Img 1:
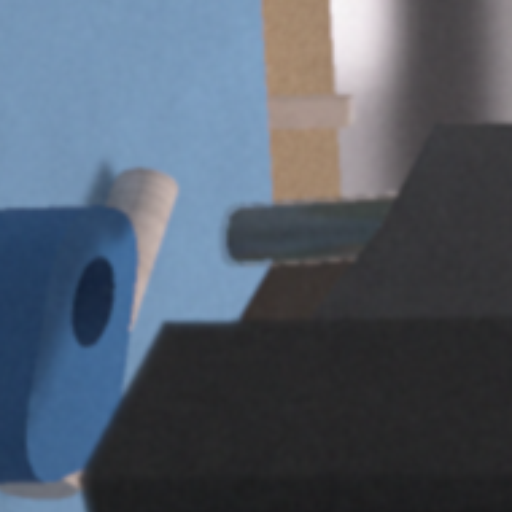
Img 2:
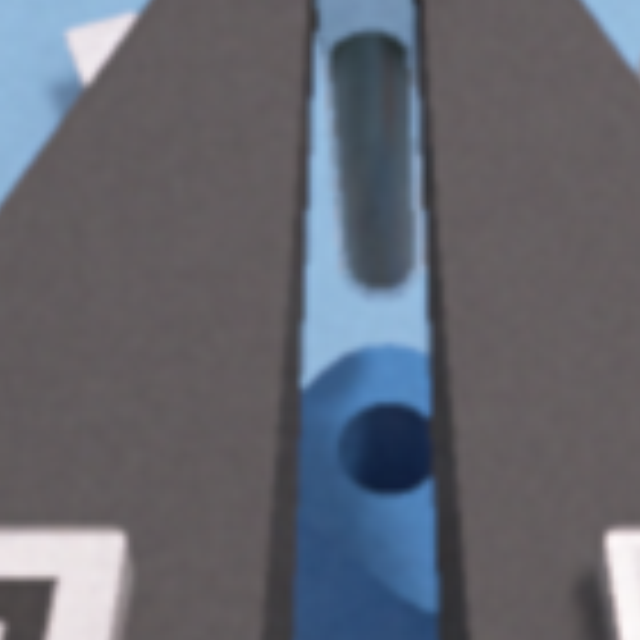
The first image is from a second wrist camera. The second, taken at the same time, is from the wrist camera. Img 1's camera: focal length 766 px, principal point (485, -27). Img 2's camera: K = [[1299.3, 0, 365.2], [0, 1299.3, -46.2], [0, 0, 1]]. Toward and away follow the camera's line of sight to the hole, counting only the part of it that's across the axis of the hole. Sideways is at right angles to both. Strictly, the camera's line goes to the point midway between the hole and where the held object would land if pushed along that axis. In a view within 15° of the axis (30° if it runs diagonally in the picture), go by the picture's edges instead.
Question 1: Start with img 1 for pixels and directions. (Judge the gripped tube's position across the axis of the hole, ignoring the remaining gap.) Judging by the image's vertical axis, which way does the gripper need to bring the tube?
Down
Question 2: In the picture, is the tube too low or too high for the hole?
It's too high in the picture.
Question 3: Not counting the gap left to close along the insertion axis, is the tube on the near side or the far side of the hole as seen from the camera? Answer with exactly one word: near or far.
far
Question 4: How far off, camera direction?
9 mm too far from the camera.
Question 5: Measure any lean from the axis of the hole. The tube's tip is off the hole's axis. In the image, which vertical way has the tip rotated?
Down
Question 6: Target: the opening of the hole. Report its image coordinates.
(94, 301)
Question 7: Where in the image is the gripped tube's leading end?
(228, 235)
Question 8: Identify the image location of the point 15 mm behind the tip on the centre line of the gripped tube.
(332, 228)
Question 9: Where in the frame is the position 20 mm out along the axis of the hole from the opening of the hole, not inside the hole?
(247, 296)
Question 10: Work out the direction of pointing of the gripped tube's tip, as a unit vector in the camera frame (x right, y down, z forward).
[-1.00, 0.06, 0.00]
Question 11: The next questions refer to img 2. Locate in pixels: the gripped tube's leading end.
(381, 270)
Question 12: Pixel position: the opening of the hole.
(389, 447)
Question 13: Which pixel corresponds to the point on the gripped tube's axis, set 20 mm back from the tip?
(373, 133)
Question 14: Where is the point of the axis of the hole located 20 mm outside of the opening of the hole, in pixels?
(388, 328)
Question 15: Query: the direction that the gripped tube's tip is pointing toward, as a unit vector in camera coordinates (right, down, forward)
[0.04, 0.81, 0.59]
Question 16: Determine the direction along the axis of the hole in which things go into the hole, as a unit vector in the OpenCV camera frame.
[0.02, 0.80, 0.60]
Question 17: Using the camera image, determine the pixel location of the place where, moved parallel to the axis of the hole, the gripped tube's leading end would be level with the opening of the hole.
(382, 351)
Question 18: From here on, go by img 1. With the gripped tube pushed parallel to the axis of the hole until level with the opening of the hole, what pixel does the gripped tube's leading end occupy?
(133, 238)
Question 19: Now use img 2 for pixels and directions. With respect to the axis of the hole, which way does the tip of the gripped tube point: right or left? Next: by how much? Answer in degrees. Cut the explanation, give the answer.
2° right
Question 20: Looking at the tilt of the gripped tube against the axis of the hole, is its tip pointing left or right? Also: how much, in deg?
2° right
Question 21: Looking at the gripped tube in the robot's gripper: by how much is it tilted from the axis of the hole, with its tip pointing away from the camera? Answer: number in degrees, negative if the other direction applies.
-1
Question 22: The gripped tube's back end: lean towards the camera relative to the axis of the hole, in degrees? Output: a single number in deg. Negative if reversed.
-1
